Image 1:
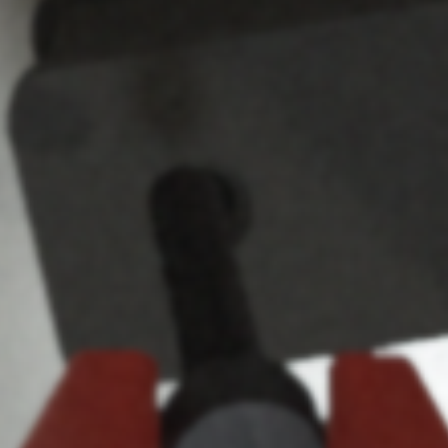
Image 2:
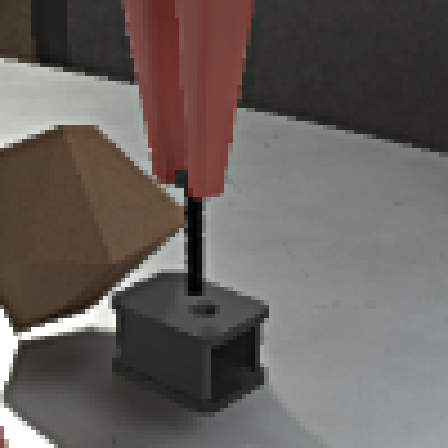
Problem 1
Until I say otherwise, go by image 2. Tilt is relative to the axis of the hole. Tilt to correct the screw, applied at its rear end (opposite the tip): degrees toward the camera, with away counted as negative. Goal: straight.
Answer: 10°

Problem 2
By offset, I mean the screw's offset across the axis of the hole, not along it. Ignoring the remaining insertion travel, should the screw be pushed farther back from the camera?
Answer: Yes.

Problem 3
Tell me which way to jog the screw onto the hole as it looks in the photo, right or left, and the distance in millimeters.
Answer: Right, 2.8 millimeters
